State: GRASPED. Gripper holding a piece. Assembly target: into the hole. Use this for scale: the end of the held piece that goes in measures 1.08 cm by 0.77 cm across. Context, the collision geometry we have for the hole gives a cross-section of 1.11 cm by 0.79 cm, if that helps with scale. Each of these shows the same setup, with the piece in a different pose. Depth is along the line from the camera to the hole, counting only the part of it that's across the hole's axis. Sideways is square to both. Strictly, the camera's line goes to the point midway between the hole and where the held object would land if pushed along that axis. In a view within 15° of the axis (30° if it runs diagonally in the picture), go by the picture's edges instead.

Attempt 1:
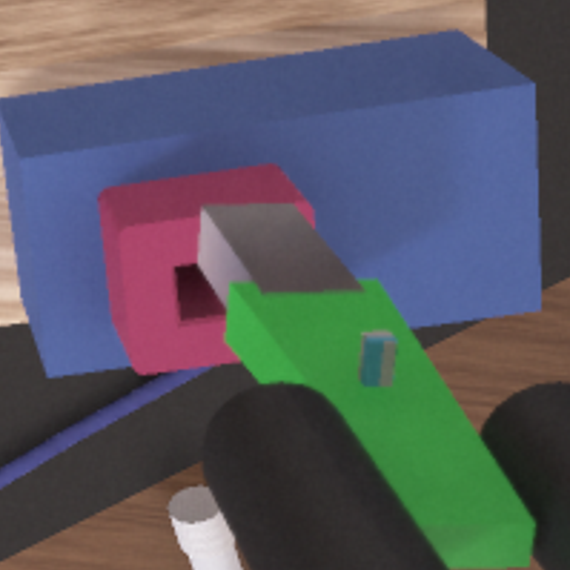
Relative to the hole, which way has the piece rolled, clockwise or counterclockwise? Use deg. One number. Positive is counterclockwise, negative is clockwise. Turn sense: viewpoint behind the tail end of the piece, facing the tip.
-8.2
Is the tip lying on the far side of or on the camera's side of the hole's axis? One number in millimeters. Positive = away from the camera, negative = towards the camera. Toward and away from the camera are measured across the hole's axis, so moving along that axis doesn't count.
-12.7
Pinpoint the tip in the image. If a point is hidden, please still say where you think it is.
[243, 231]
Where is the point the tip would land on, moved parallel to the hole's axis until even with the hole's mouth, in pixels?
[214, 190]

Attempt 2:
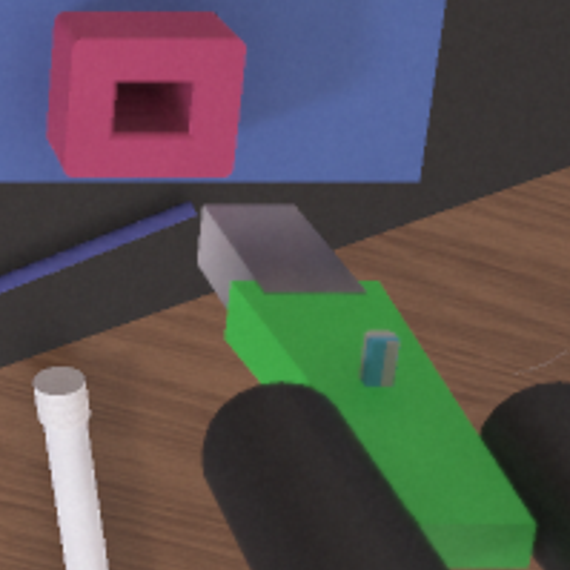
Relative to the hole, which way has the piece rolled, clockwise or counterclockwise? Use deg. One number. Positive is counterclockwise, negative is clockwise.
0.0
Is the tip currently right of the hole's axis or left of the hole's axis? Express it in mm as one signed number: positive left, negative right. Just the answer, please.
0.0
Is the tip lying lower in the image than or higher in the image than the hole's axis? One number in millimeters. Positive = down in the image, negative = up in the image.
0.0
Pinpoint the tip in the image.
[243, 231]
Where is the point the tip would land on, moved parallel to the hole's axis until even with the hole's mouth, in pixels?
[153, 109]

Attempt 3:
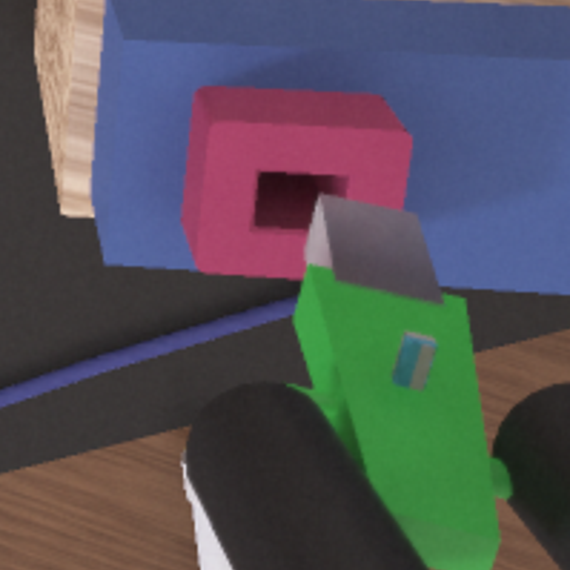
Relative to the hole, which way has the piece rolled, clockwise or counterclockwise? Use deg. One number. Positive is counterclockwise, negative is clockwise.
-6.3
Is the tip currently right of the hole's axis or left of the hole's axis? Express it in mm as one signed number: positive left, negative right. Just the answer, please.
-4.6
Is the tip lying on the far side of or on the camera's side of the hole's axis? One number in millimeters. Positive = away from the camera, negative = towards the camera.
-1.8
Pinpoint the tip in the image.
[359, 230]
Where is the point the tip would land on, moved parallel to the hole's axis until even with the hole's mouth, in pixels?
[329, 177]

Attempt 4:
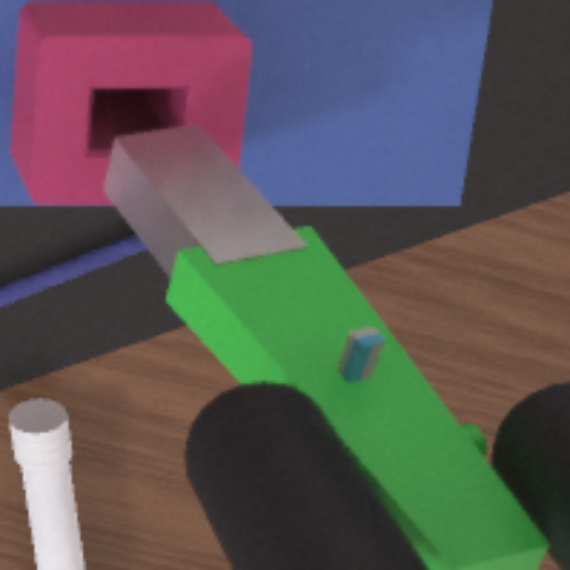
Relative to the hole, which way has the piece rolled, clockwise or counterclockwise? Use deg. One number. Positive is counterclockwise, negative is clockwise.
0.0
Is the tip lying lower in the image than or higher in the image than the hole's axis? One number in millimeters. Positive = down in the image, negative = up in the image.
2.3
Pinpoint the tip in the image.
[149, 155]
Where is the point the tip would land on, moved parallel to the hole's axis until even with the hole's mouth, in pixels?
[138, 139]

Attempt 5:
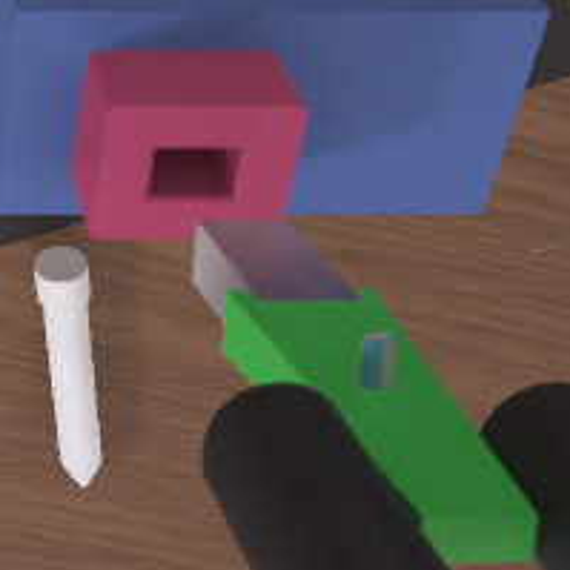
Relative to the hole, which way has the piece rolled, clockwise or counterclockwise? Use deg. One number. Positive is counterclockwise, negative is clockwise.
0.0
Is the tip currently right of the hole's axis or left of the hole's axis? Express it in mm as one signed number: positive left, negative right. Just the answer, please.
-1.1
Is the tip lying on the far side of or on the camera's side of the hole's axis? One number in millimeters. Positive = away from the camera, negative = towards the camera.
1.6
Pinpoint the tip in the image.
[238, 248]
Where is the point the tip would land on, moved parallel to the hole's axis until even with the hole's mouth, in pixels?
[208, 180]

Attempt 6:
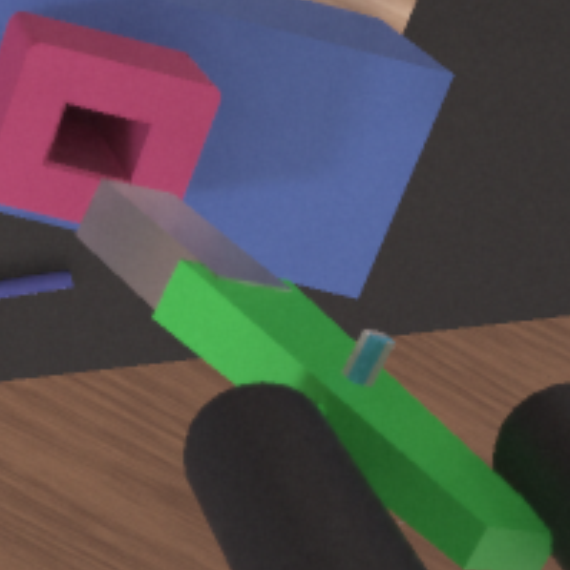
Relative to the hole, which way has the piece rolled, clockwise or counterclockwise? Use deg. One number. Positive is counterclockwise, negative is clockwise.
-6.2
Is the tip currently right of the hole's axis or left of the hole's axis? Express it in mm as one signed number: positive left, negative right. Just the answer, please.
1.8
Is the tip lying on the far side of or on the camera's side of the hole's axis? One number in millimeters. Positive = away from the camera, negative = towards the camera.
3.3
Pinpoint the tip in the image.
[122, 212]
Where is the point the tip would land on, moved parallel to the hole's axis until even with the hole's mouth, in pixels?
[99, 172]

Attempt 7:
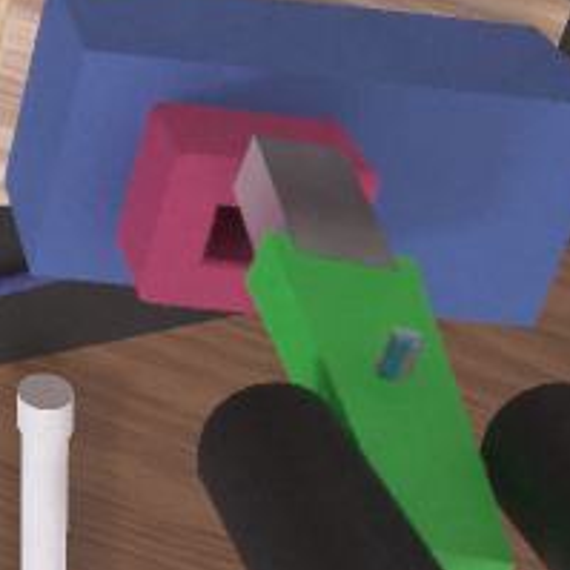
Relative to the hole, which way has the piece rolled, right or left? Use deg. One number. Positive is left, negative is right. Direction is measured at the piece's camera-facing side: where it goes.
-2.9
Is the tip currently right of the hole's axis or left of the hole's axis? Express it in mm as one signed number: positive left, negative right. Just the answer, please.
-7.3
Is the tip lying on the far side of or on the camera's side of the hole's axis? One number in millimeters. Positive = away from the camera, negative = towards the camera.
-8.4
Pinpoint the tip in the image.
[287, 167]
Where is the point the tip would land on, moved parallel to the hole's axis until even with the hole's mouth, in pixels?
[284, 161]

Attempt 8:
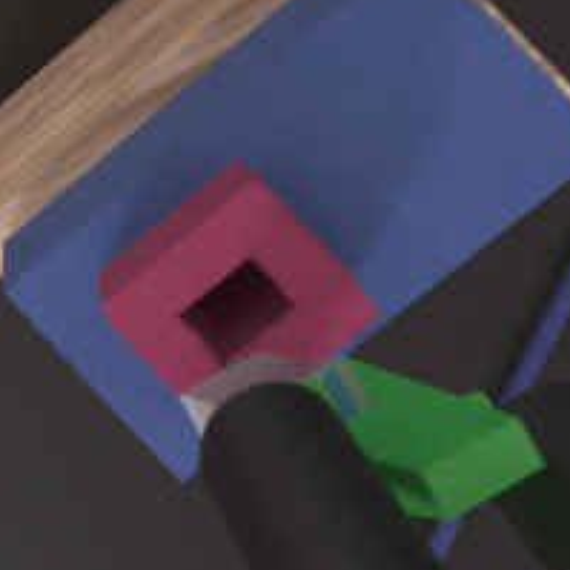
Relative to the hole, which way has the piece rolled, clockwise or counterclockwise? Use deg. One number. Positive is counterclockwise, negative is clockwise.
-15.8
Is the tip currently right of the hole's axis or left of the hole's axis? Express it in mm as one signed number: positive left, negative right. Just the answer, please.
4.7
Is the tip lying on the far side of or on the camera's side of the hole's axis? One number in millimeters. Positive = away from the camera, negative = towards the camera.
9.4
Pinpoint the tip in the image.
[231, 402]
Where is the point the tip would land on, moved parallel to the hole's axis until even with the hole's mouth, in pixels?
[228, 394]
